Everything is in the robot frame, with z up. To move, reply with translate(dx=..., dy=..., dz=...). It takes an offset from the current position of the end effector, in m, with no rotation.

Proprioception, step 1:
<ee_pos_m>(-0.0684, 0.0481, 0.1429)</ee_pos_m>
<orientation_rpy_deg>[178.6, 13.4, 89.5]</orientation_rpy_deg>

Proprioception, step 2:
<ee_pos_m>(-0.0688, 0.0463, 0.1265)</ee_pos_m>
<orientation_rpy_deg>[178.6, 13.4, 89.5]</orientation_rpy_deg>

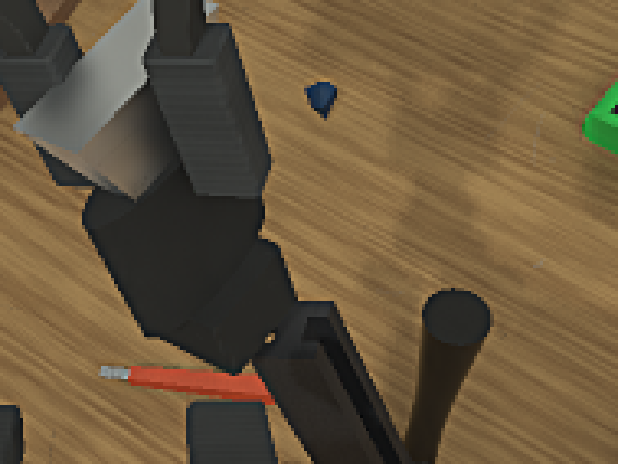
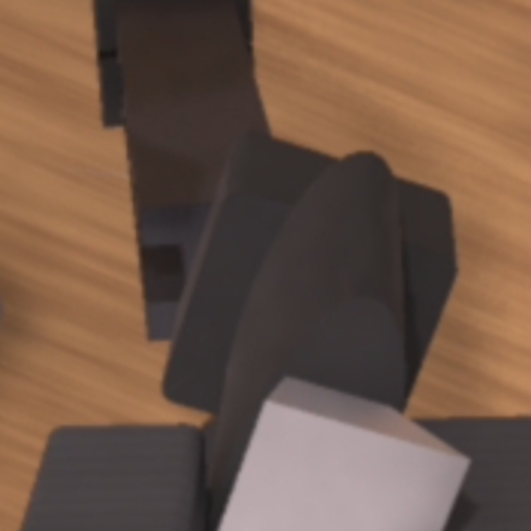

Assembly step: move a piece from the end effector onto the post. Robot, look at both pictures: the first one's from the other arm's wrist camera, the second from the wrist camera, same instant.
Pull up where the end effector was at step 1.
(-0.0684, 0.0481, 0.1429)

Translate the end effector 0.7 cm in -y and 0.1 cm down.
translate(dx=0.0000, dy=-0.0070, dz=-0.0010)
